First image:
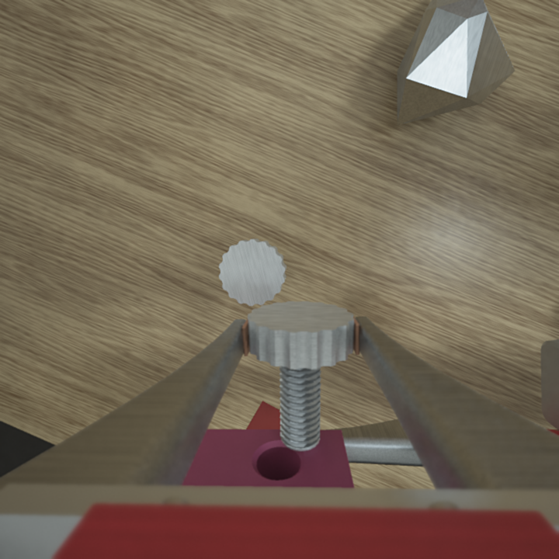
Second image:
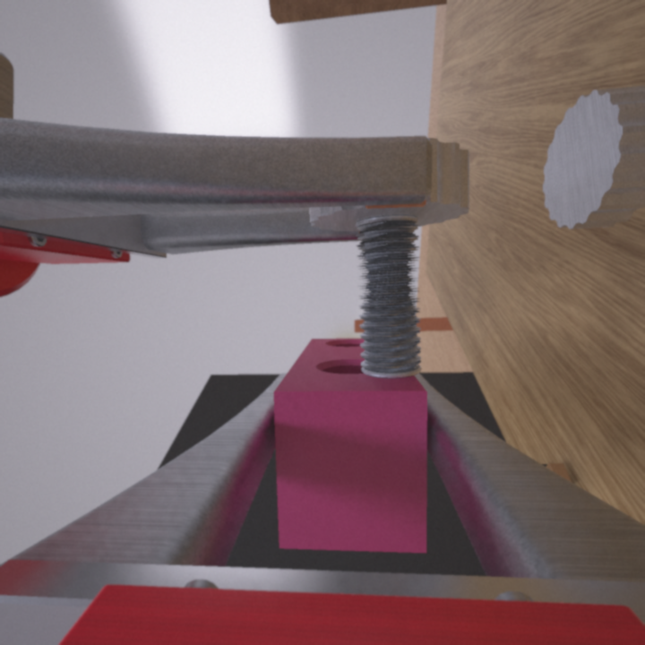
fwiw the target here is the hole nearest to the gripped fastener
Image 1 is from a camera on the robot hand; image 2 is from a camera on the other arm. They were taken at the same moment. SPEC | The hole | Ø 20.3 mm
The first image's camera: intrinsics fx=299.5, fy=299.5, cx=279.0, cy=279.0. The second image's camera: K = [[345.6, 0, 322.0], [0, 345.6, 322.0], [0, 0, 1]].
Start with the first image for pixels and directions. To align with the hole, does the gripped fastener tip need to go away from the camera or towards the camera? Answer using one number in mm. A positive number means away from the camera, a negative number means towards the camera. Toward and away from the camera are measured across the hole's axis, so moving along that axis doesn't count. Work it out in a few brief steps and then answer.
The first image: tip at (300, 437), hole at (278, 458)
The second image: tip at (391, 370), hole at (349, 365)
Let g be the gap along the axis, d the offset away from the first image's camera, and s the offset to the right in the first image
s ≈ 10.5 mm
In the first image it looks 8.5 mm out along the axis: 0.77 g + 0.64 d - 0.03 s = 8.5
In the second image it looks 13.7 mm across the axis (right is positive): 1.0 d + 0.05 s = 13.7
Solving: g = 0.5 mm, d = 13.2 mm
So: -13.2
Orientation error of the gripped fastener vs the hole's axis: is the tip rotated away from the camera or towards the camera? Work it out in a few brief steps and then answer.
If it were straight, the gripped fastener would be seen about 53° from end-on
It's seen about 52° from end-on
Its tail end leans 53 - 52 = 1° towards the camera, so its tip points away from the camera
So: Away
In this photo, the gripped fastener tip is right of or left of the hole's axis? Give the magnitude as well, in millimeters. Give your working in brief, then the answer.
Tip at (300, 437), hole at (278, 458)
Gap along the axis ≈ 0.5 mm
Pushed straight in, it lands at (300, 438)
Its miss has a component of 22.2 px right
Scale that way ≈ 2.11 px/mm
Offset = 22.2 / 2.11 = 10.5 mm
So: Right, 10.5 mm
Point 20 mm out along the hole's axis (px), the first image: (277, 418)
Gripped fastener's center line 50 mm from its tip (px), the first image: (300, 342)
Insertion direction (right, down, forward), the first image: [0.03, 0.99, 0.15]
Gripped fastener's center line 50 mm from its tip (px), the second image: (386, 214)
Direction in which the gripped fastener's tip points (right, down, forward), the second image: [0.05, 0.99, 0.12]
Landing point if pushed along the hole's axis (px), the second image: (391, 372)
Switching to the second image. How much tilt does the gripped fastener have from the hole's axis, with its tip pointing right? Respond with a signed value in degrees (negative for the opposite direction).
+1
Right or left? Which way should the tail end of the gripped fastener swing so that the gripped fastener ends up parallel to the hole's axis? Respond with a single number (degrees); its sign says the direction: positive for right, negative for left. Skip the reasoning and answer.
+1
